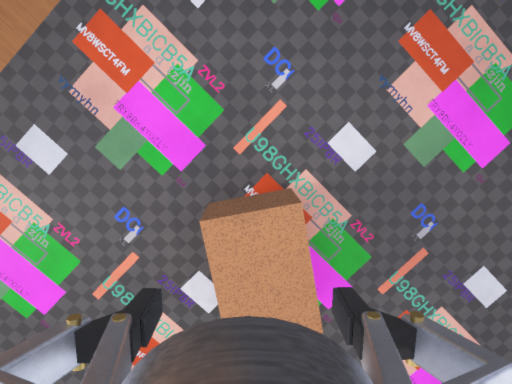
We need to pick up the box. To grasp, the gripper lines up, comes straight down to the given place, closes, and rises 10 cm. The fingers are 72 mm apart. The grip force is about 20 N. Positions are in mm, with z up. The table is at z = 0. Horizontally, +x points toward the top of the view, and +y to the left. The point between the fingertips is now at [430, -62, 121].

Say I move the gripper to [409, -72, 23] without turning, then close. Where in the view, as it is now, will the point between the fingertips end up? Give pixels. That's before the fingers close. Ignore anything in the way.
[261, 260]

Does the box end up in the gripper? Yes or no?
Yes
